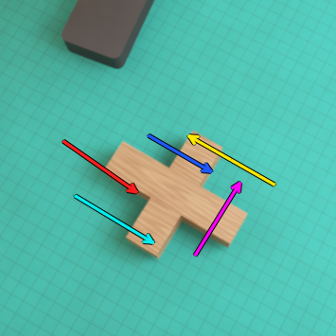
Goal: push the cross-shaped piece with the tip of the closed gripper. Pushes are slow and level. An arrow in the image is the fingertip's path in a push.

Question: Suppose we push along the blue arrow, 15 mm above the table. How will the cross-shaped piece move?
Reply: It slides, and turns clockwise by about 30° (seen from above).
